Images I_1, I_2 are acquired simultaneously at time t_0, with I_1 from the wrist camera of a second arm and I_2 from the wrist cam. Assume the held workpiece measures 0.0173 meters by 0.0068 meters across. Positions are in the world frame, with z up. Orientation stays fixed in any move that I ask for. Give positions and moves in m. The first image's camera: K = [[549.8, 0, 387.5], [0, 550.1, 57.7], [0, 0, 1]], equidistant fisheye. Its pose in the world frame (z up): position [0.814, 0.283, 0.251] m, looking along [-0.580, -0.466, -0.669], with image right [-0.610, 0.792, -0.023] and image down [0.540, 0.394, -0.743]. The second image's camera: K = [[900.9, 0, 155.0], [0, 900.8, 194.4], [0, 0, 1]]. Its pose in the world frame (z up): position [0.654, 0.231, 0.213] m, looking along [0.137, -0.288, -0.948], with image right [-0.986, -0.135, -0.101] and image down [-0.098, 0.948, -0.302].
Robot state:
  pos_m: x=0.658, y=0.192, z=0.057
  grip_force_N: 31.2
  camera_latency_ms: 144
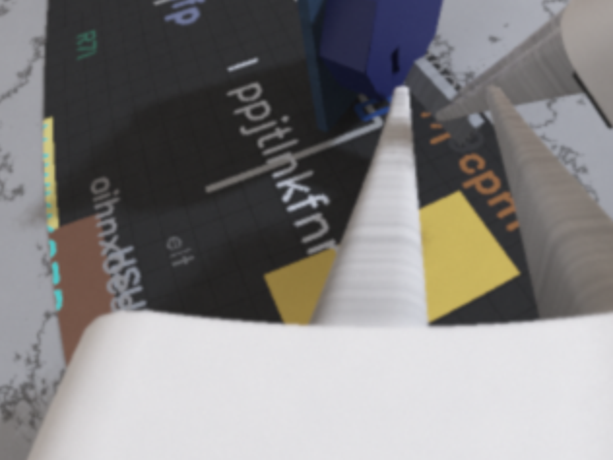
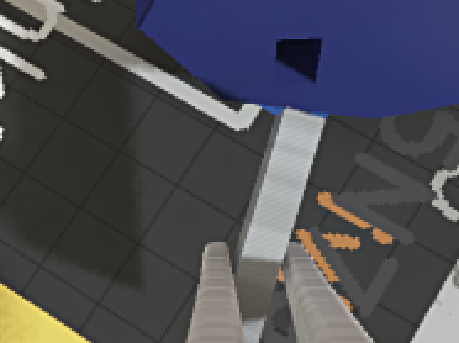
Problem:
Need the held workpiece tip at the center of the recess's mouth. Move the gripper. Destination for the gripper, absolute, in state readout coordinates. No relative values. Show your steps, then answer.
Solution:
Now at x=0.658, y=0.192, z=0.057
Move by x=0.001, y=-0.010, z=0.000
x: 0.658 + 0.001 = 0.659
y: 0.192 - 0.010 = 0.182
z: 0.057 + 0.000 = 0.057
Final answer: x=0.659, y=0.182, z=0.057
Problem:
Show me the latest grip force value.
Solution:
31.2 N
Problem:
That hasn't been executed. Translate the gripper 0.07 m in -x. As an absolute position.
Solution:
x=0.588, y=0.192, z=0.057
